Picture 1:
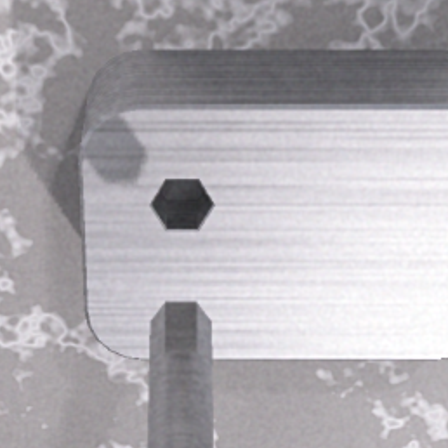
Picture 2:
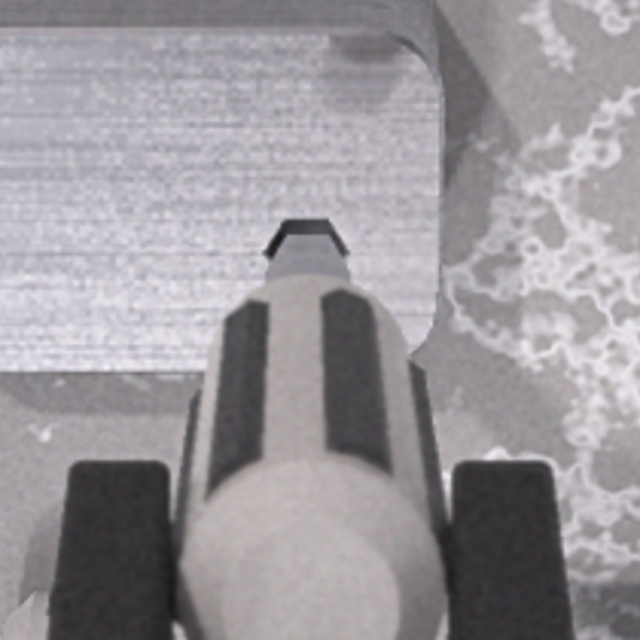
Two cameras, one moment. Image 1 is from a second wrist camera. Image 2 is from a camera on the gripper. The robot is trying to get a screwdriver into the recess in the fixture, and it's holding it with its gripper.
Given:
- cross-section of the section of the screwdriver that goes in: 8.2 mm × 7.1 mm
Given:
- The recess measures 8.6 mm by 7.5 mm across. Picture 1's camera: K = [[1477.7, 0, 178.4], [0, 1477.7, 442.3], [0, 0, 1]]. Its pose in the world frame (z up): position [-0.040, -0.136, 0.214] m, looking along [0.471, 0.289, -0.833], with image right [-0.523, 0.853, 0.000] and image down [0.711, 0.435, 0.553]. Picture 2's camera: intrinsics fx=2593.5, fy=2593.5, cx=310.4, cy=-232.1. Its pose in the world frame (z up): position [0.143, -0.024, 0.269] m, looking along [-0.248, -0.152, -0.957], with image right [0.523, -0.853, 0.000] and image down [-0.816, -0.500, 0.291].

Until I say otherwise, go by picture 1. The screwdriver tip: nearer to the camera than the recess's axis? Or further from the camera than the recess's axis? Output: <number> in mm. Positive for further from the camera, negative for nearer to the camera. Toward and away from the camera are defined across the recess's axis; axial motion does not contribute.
+7.9

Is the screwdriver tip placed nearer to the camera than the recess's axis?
No

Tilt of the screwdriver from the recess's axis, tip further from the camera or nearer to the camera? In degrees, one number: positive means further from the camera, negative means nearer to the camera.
-14

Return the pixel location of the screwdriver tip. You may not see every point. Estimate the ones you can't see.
(180, 319)

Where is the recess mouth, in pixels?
(182, 205)

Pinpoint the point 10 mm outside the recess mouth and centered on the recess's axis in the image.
(182, 236)

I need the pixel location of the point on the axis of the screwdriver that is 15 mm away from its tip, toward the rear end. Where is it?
(180, 400)

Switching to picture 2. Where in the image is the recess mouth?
(306, 253)

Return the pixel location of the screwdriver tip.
(307, 269)

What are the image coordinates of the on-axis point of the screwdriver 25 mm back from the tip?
(308, 339)

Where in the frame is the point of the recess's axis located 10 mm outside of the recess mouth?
(306, 299)

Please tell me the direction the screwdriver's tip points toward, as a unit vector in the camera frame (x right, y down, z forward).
[0.00, -0.05, 1.00]

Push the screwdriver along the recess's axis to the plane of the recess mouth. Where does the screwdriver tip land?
(308, 185)

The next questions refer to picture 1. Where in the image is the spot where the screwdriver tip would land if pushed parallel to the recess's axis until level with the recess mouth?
(180, 256)
